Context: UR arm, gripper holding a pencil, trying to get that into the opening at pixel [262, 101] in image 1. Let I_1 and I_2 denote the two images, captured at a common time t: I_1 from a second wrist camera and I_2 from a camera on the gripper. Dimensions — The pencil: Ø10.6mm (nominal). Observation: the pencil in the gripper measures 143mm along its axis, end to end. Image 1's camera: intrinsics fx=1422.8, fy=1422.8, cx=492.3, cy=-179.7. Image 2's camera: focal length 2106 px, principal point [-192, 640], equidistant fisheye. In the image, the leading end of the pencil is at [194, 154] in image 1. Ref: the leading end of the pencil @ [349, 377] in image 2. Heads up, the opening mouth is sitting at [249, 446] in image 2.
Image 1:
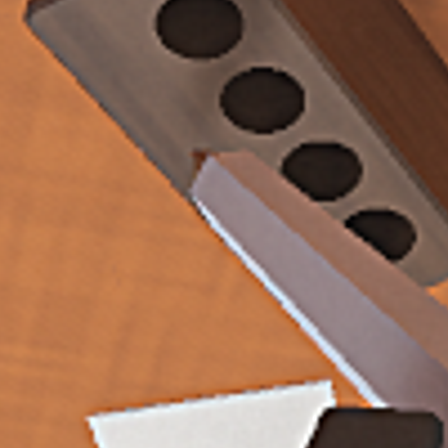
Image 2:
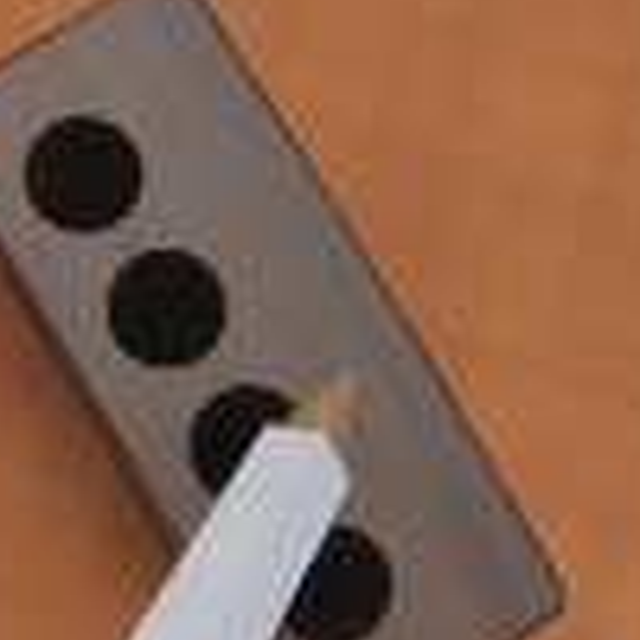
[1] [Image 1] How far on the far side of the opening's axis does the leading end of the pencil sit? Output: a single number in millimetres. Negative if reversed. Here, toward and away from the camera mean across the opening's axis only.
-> 8

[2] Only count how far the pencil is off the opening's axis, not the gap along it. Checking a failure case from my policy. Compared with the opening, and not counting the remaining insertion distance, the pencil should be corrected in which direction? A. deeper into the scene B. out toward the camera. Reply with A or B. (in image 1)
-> B

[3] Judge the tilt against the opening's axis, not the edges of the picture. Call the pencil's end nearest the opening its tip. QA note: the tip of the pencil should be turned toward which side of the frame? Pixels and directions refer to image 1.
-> Right

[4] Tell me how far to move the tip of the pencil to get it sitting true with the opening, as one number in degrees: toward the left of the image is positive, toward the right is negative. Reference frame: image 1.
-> -13°

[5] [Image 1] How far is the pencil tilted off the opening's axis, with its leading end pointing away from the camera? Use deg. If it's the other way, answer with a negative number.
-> 32
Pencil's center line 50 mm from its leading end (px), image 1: [279, 233]
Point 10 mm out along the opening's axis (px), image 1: [259, 146]
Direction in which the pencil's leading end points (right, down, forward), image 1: [-0.39, 0.03, 0.92]
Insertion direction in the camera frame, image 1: [-0.09, -0.48, 0.87]
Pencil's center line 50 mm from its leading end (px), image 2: [216, 611]
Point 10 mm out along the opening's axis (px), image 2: [254, 437]
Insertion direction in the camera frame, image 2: [0.16, -0.01, 0.99]
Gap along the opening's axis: 4 mm
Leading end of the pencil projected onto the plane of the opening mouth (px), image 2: [346, 381]
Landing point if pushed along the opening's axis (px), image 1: [197, 137]
